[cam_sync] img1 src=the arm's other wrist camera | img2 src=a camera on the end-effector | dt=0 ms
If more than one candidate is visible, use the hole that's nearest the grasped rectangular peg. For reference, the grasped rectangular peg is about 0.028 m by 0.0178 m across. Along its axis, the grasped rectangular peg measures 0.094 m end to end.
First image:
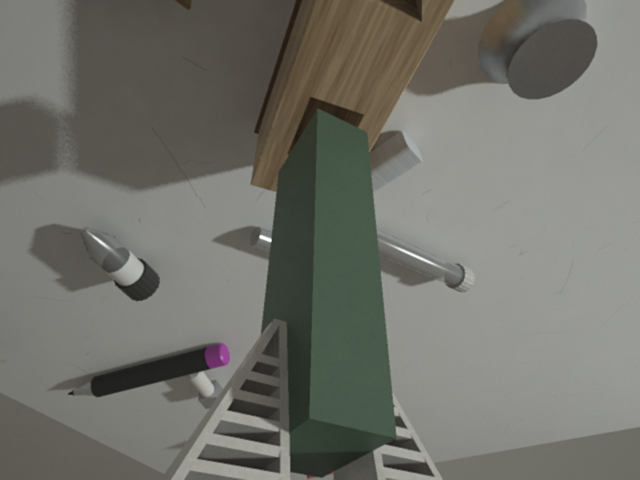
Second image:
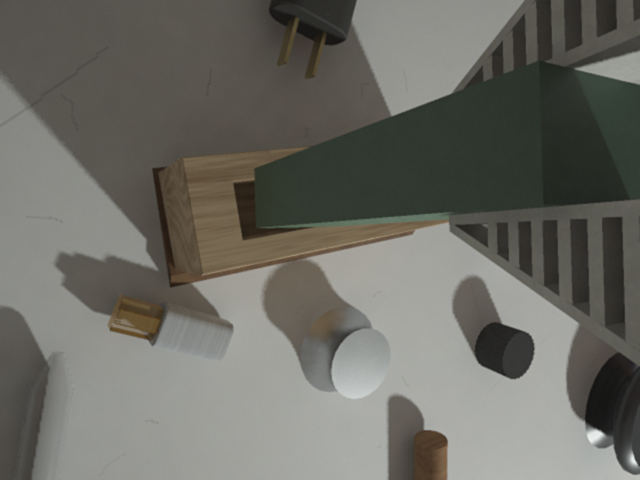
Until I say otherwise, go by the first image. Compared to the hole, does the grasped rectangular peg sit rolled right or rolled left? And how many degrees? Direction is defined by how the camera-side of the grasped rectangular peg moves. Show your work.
Across its leading end, its midline runs from (296,141) to (344,163)
Matched to the hole, that would run from (295,144) to (346,160)
So it's rolled about 8° right
Final answer: right, 8 degrees

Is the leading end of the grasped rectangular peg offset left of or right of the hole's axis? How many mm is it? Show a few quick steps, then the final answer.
Leading end at (321,152), hole at (321,140)
Gap along the axis ≈ 9.5 mm
Pushed straight in, it lands at (321,135)
Its miss has a component of 0.5 px left
Scale that way ≈ 2.92 px/mm
Offset = 0.5 / 2.92 = 0.2 mm
Final answer: left, 0.2 mm

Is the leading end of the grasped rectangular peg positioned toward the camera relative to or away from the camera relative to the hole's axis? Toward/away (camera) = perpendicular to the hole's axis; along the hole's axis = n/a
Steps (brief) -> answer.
The first image: leading end at (321,152), hole at (321,140)
The second image: leading end at (297,198), hole at (279,204)
Let g be the gap along the axis, d the offset away from the first image's camera, and s the offset to the right in the first image
s ≈ -0.2 mm
In the first image it looks 4.0 mm out along the axis: 0.59 g + 0.81 d = 4.0
In the second image it looks 5.7 mm out along the axis: 0.42 g - 0.86 d + 0.3 s = 5.7
Solving: g = 9.6 mm, d = -2.0 mm
Final answer: toward
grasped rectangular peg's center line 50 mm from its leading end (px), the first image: (319,273)
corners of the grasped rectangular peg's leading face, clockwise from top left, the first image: (317,108), (367,132), (324,190), (278,171)
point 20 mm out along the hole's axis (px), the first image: (321,178)
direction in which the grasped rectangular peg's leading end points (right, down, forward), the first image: [0.02, -0.74, 0.68]
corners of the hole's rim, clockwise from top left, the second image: (232,180), (313,171), (321,225), (242,240)
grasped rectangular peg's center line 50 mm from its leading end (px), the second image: (400,179)
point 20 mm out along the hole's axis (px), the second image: (308,199)
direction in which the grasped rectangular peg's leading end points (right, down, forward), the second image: [-0.49, 0.02, 0.87]
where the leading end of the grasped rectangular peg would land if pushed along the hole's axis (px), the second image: (284,201)
